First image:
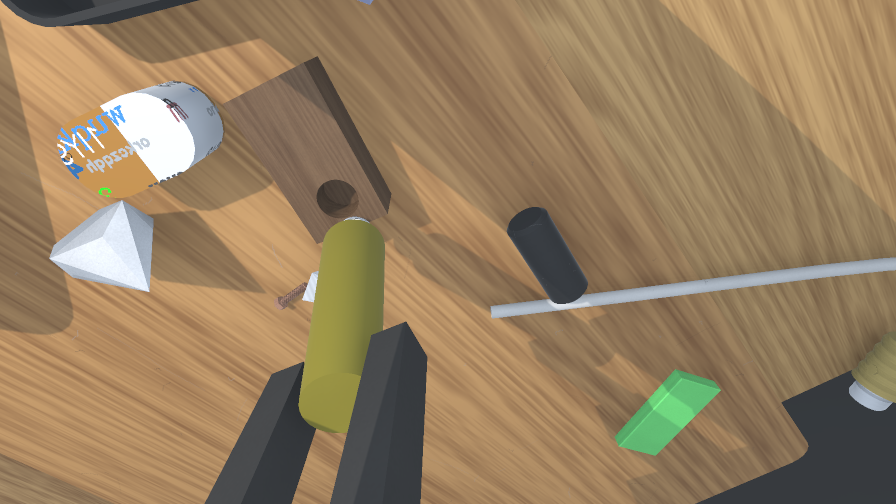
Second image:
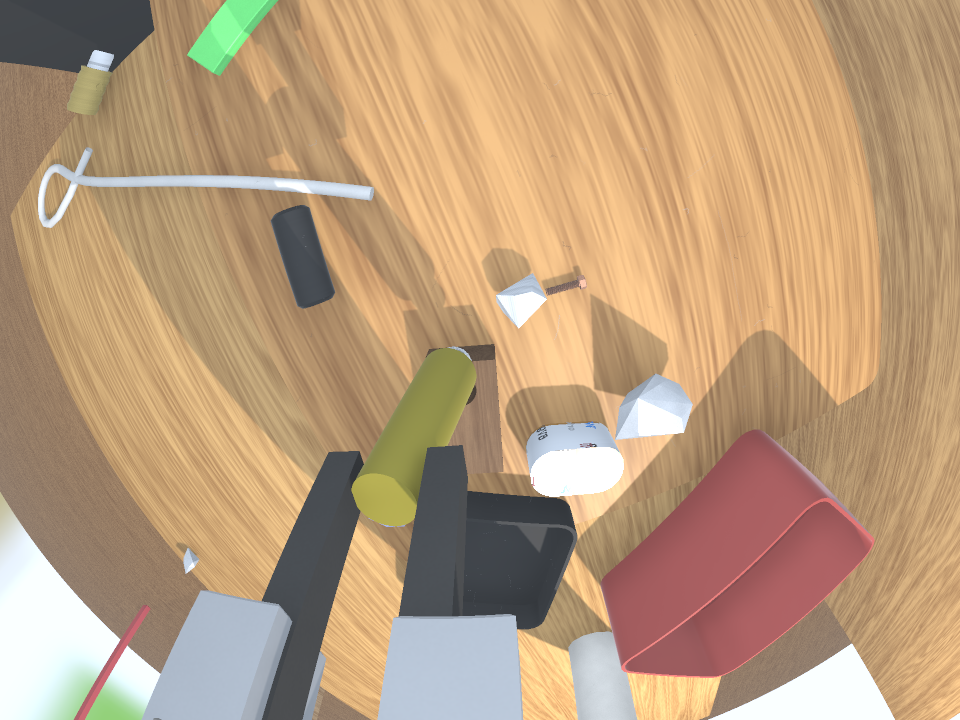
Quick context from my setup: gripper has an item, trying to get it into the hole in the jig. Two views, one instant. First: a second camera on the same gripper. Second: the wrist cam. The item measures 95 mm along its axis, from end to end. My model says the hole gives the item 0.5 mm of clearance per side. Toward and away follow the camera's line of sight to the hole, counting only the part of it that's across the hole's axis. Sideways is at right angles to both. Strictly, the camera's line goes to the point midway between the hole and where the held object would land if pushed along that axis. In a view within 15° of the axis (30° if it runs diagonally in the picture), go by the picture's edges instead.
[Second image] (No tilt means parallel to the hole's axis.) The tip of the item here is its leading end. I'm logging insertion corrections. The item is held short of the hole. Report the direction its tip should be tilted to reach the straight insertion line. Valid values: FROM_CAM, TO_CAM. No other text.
FROM_CAM
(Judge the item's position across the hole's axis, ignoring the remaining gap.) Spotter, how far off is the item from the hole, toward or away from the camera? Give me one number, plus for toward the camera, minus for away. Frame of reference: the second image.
+15.1 mm
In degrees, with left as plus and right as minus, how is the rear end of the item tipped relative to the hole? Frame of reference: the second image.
+7°
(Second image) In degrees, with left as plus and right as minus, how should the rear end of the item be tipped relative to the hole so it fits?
-7°
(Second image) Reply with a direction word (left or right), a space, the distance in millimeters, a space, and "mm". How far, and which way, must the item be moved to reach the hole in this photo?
right 3.9 mm
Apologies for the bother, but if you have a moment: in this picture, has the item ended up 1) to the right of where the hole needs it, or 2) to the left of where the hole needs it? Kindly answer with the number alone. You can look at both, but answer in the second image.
2
